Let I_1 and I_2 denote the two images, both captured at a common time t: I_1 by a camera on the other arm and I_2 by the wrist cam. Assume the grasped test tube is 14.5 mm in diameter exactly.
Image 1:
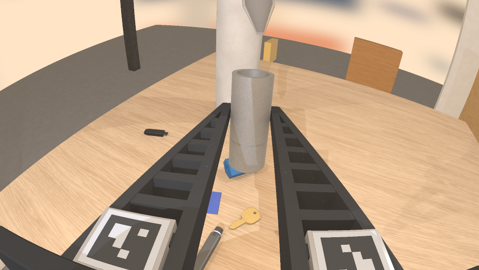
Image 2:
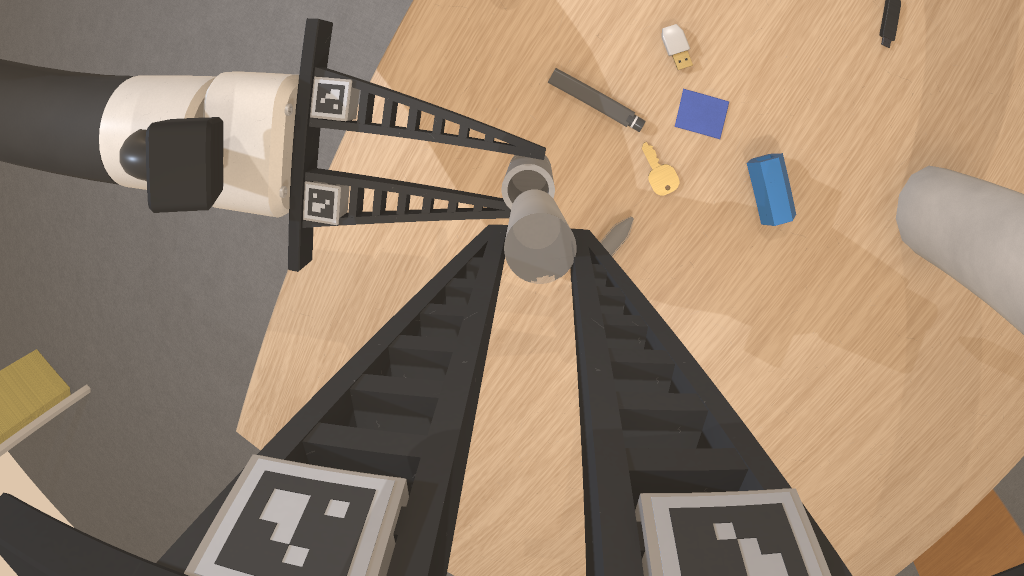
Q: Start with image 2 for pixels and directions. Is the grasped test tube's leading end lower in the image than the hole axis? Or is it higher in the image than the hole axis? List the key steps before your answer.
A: Leading end at (533, 207), hole at (528, 190)
Gap along the axis ≈ 18.1 mm
Pushed straight in, it lands at (534, 196)
Its miss has a component of 6.4 px toward the bottom of the picture
Scale that way ≈ 2.66 px/mm
Offset = 6.4 / 2.66 = 2.4 mm
Answer: lower
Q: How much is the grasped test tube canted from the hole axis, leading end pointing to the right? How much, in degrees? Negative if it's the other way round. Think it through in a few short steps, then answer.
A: Leading end at (533, 207)
50 mm back along its center line: (537, 232)
If it were straight, that would be at (531, 255)
The difference has a component of 5.4 px to the right
At about 4.18 px/mm, that's 5.4 / 4.18 = 1.3 mm
Its tail end leans asin(1.3 / 50) = 1° that way, so its leading end points to the left
Answer: -1
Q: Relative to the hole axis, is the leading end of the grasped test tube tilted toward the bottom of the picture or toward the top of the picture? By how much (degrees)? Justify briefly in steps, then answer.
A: Leading end at (533, 207)
50 mm back along its center line: (537, 232)
If it were straight, that would be at (531, 255)
The difference has a component of 22.4 px toward the top of the picture
At about 3.99 px/mm, that's 22.4 / 3.99 = 5.6 mm
Its tail end leans asin(5.6 / 50) = 6° that way, so its leading end points toward the bottom of the picture
Answer: 6 degrees down
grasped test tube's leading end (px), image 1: (260, 34)
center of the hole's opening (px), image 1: (253, 73)
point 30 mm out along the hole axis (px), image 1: (257, 7)
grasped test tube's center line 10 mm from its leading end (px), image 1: (259, 12)
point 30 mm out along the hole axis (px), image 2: (526, 208)
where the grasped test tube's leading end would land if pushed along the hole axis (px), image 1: (257, 72)
